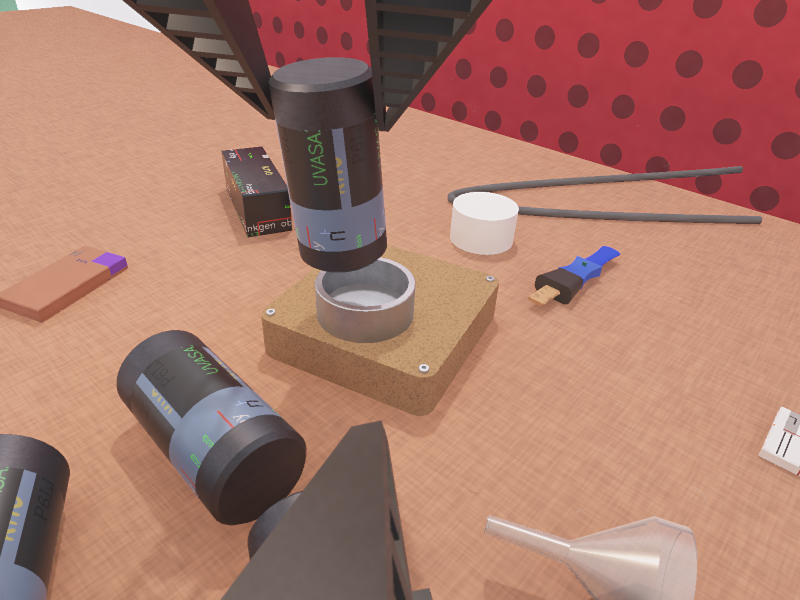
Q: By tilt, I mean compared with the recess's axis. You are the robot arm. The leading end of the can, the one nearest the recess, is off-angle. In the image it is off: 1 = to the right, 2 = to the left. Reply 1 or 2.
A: 1

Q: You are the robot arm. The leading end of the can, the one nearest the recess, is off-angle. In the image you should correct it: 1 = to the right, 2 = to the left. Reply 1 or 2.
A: 2

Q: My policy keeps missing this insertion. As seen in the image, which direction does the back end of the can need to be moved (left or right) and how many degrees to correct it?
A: Right, 5 degrees

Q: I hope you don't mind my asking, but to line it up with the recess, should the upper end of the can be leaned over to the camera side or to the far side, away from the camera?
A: Far side

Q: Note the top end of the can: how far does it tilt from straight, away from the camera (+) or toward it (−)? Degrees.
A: -2°

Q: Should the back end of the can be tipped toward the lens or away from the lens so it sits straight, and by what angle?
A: Away from the lens, 2°

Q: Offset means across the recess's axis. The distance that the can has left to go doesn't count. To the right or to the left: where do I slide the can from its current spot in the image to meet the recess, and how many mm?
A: To the right, 9.9 mm
